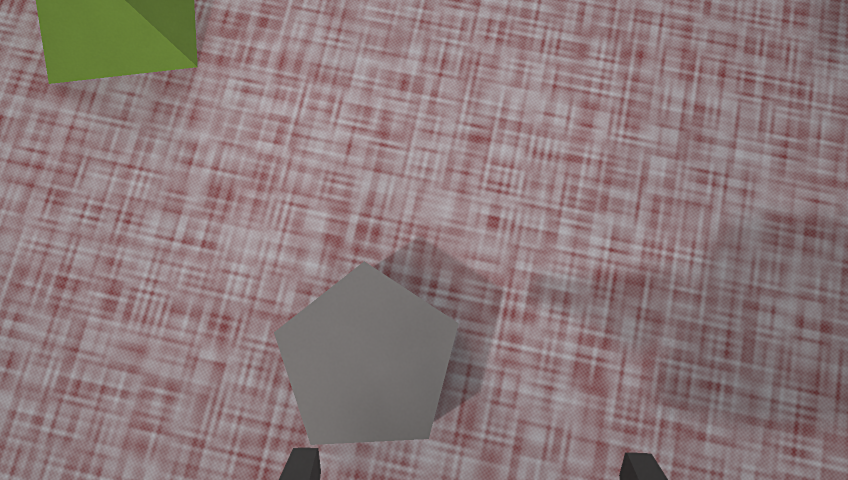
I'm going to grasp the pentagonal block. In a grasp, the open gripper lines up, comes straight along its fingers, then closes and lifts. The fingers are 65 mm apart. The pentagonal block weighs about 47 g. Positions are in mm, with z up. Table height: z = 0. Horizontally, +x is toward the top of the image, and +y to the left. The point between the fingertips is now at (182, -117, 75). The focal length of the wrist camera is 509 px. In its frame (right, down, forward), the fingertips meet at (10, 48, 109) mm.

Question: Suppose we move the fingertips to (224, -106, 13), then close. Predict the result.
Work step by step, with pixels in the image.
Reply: Open fingertips: (328, 284) and (515, 287)
Their height above the table: 13 mm
Way in: a finger hits the pentagonal block at (311, 312).
Answer: A finger hits the pentagonal block on the way in.
